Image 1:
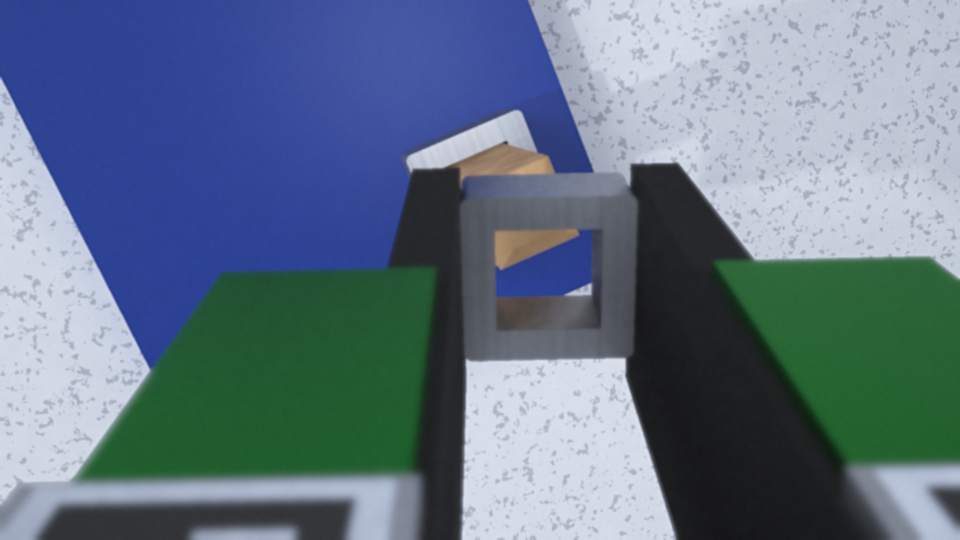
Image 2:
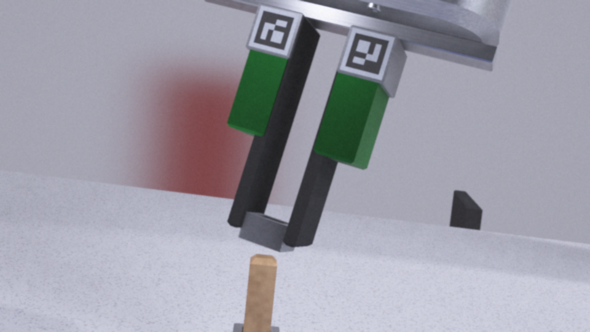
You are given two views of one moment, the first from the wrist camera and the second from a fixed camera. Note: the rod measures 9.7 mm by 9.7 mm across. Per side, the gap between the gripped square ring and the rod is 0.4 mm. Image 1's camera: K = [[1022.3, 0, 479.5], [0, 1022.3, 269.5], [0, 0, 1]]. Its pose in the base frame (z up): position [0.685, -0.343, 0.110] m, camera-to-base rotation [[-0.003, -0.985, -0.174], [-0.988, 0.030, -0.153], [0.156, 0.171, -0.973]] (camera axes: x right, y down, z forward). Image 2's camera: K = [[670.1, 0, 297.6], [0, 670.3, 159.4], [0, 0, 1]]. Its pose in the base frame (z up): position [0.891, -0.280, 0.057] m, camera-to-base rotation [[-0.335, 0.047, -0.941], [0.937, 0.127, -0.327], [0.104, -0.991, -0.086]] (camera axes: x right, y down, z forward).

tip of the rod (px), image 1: (528, 215)
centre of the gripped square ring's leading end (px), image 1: (543, 250)
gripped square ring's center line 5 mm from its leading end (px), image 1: (546, 265)
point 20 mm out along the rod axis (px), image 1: (572, 241)
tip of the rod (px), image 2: (264, 256)
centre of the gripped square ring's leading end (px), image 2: (266, 244)
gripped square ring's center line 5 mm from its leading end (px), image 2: (270, 231)
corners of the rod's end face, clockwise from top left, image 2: (256, 253), (271, 255), (272, 258), (256, 257)
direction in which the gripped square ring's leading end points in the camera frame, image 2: [-0.30, 0.95, -0.02]
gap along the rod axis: 4 mm
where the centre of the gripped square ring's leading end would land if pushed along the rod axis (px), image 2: (265, 254)
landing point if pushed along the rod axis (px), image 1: (536, 245)

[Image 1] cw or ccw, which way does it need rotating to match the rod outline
ccw

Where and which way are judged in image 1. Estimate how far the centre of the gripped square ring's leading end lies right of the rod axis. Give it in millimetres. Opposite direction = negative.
1

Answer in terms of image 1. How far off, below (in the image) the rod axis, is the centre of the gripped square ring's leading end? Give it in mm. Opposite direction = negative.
3

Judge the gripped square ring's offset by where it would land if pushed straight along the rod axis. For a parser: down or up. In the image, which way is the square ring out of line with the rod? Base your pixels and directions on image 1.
down

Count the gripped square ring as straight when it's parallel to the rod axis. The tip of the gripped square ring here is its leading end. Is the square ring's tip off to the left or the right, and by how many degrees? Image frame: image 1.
The right, 9°

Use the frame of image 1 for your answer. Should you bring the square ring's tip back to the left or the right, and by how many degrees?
The left, 9°

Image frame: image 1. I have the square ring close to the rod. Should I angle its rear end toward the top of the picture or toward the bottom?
Top

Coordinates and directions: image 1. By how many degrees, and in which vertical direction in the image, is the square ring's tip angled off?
9° up

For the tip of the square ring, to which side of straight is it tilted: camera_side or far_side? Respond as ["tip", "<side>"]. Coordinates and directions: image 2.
["tip", "camera_side"]

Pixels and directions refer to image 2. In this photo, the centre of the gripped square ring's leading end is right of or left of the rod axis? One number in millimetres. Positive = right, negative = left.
0
